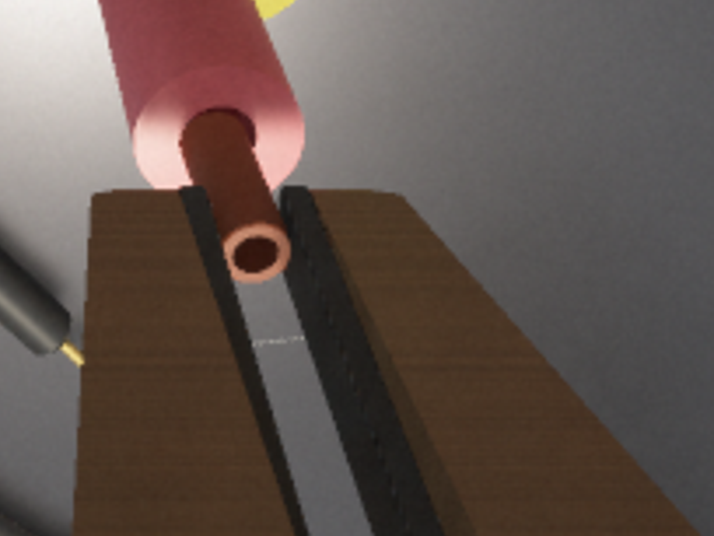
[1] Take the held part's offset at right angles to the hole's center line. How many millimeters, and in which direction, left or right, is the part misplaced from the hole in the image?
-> 0.6 mm, left
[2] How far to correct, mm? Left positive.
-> -0.6 mm
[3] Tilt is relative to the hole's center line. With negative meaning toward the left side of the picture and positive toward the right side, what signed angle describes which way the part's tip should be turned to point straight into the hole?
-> +2°
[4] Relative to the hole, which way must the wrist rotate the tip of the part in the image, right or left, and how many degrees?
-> Right, 2 degrees
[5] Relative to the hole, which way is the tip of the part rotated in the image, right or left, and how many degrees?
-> Left, 2 degrees
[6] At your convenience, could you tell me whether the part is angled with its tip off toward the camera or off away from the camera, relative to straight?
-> Toward
